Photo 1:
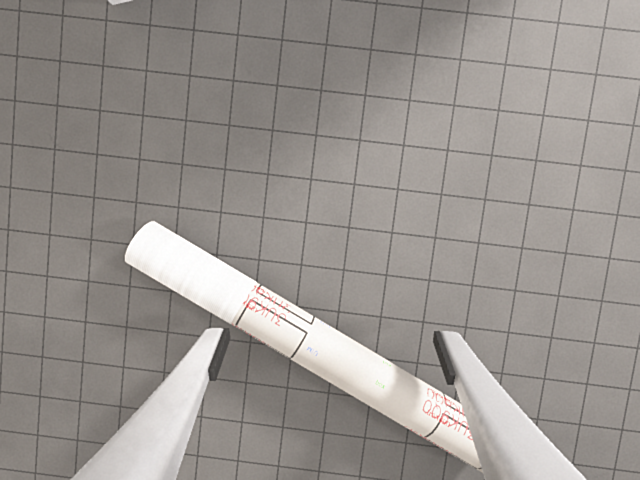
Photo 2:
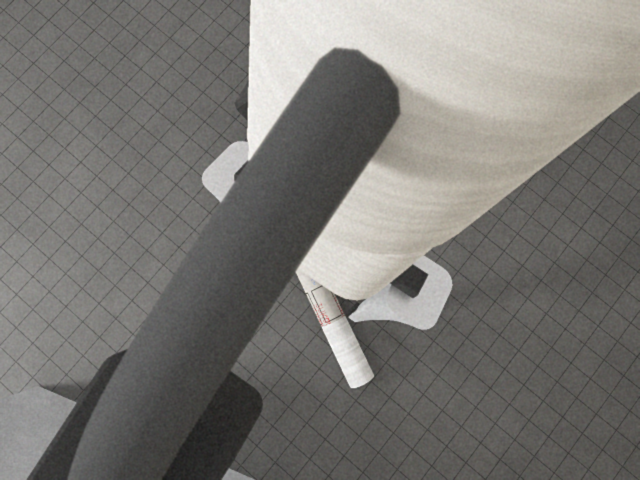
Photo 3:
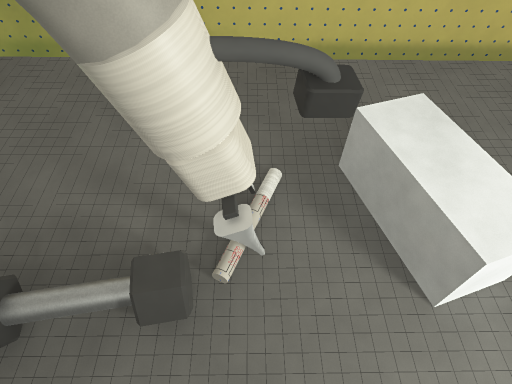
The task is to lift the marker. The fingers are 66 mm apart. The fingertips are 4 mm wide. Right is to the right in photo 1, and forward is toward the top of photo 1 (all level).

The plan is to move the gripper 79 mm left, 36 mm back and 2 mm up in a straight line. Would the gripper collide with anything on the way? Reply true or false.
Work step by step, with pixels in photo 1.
Path of the gripper's tip: [331, 334] to [94, 441]
Height above the table: 13 mm to 15 mm
After 19 mm, a finger hits the marker at [378, 366].
Answer: true
